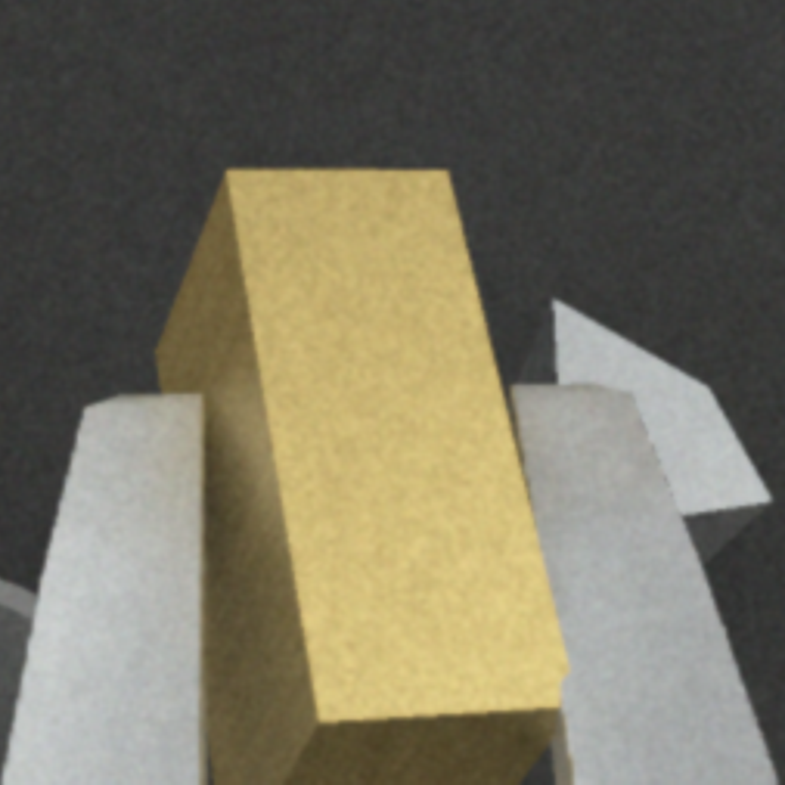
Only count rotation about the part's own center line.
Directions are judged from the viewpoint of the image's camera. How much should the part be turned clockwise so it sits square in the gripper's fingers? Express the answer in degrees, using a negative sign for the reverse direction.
-14
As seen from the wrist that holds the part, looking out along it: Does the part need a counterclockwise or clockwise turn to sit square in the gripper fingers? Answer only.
Counterclockwise
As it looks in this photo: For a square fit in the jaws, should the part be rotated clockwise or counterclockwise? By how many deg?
Counterclockwise, 14 deg
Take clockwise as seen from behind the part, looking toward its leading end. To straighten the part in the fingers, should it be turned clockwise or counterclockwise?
Counterclockwise
